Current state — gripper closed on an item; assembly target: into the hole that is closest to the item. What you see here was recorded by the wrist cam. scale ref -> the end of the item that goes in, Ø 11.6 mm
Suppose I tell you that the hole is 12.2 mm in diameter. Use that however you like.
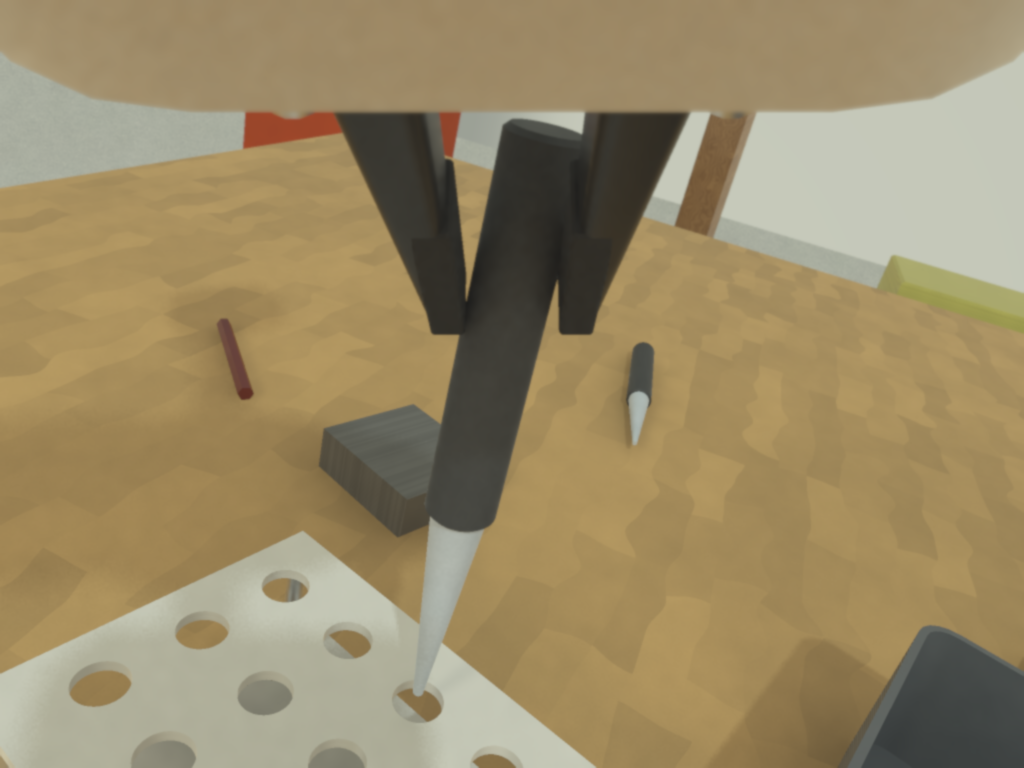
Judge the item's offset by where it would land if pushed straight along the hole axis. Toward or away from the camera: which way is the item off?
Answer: Toward the camera
